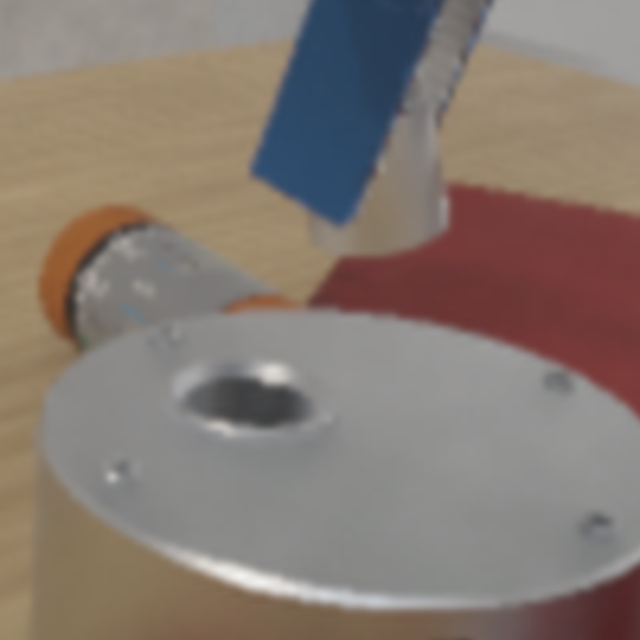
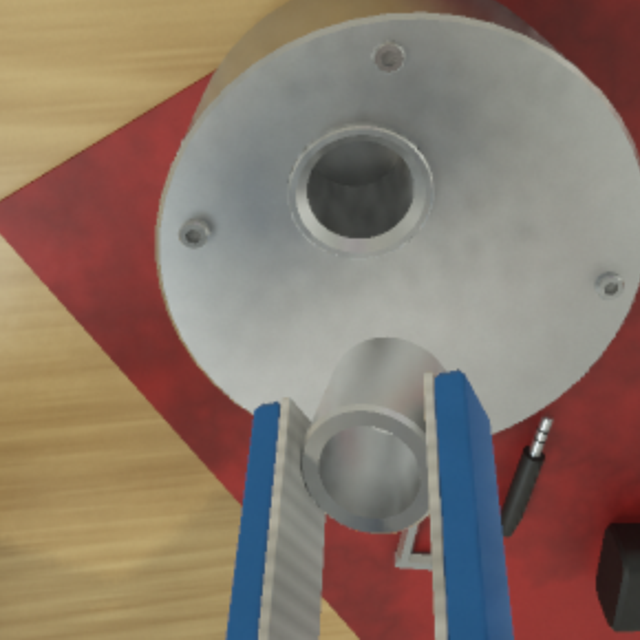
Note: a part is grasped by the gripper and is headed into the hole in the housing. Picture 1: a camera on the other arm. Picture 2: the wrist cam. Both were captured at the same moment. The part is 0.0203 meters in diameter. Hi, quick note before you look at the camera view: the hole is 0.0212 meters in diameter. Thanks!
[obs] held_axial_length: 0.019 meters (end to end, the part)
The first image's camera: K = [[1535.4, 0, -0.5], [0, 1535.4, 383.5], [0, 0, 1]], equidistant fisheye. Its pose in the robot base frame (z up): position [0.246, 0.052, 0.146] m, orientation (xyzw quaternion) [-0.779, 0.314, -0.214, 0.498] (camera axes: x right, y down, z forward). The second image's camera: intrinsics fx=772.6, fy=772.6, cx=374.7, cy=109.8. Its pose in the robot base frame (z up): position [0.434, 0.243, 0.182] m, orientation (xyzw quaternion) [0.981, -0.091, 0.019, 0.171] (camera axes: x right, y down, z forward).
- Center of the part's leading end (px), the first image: (379, 226)
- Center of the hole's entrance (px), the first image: (250, 392)
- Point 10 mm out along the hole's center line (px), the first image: (256, 334)
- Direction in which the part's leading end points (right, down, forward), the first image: [0.26, 0.87, 0.43]
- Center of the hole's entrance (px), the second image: (361, 195)
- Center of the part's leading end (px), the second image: (391, 394)
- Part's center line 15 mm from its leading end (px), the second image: (374, 452)
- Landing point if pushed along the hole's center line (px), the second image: (377, 283)
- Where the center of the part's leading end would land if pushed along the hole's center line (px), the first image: (354, 434)
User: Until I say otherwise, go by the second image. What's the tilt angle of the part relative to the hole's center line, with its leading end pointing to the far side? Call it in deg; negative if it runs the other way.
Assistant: +9
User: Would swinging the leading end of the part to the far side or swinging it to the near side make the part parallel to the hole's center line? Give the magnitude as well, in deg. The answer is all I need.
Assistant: Near side, 9 degrees
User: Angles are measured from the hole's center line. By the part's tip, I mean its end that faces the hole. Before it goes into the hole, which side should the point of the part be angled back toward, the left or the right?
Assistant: It should be angled back toward the left.
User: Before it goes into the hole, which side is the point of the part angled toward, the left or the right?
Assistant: It's angled toward the right.
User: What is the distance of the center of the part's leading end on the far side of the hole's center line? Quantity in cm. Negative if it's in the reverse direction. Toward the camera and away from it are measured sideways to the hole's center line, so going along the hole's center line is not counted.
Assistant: +2.0
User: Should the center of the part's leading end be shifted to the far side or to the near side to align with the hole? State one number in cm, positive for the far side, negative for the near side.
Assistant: -2.0
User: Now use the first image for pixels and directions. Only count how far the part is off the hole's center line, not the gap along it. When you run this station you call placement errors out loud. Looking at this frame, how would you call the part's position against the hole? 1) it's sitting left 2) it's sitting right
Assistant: 2
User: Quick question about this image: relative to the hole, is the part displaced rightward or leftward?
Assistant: It's displaced rightward.
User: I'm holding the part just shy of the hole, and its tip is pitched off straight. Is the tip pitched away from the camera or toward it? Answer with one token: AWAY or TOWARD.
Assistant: AWAY
